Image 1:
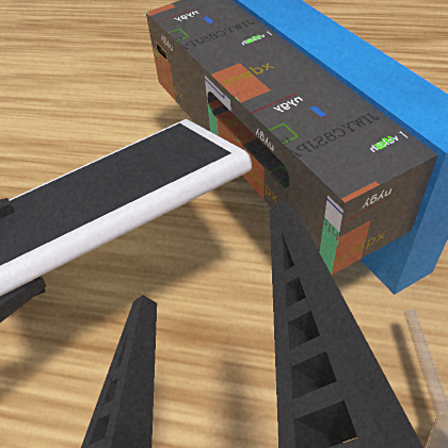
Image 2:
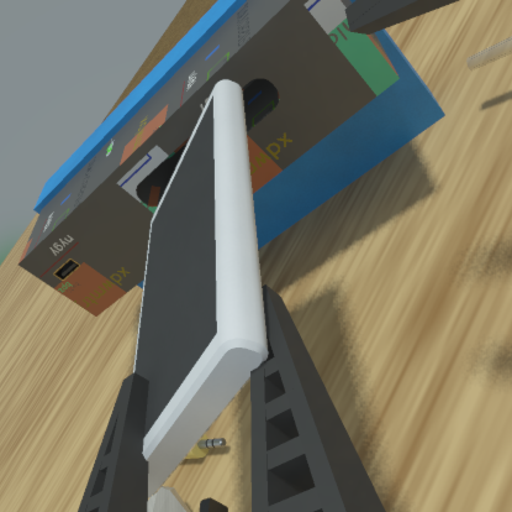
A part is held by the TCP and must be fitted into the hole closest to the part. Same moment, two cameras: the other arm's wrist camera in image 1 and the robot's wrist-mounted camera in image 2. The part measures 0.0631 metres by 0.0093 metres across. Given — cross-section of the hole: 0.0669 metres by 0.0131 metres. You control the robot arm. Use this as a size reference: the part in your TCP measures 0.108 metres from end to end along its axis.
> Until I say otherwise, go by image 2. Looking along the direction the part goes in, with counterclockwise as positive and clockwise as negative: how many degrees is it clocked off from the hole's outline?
21°

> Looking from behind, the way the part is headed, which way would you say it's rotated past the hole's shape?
Counterclockwise.

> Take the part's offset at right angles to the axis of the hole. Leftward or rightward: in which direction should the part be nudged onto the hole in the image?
Rightward

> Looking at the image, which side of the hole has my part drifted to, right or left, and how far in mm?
Left, 3.2 mm

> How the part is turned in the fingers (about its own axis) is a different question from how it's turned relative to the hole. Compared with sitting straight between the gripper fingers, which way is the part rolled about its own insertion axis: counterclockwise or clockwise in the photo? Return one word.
counterclockwise

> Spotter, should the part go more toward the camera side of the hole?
No

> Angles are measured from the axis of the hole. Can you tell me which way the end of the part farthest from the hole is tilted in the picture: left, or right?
Right

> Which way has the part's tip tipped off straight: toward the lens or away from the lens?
Toward the lens, by 2°.

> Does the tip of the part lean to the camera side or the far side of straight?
It leans to the camera side, by 2°.
